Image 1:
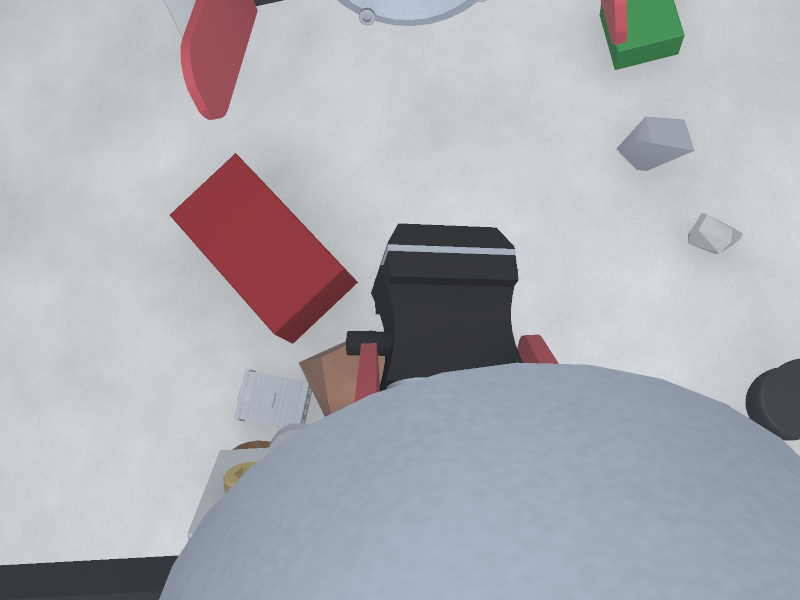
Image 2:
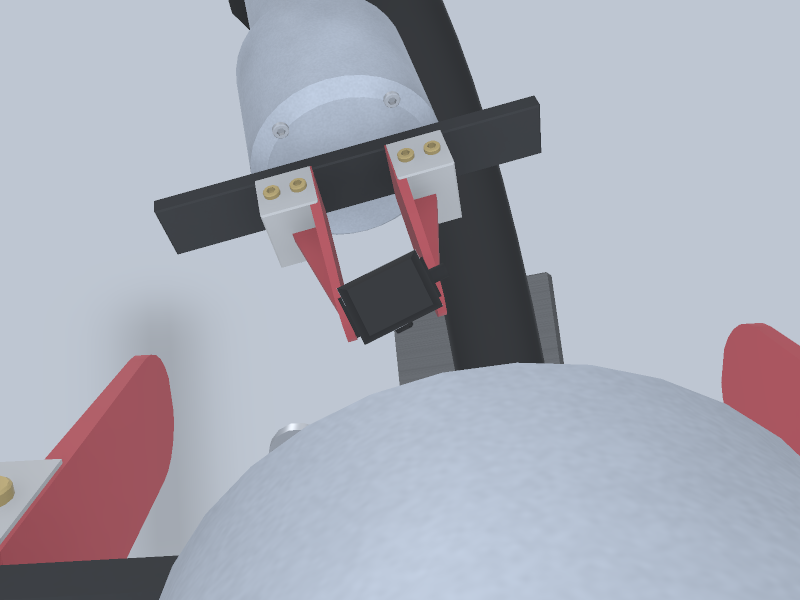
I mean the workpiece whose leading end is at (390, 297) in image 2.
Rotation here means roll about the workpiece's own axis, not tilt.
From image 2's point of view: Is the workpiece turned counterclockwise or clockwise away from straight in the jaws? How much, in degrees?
counterclockwise, 11°
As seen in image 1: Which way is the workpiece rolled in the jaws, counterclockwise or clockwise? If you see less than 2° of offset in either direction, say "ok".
clockwise
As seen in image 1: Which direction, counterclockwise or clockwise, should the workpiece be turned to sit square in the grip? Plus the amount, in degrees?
counterclockwise, 11°
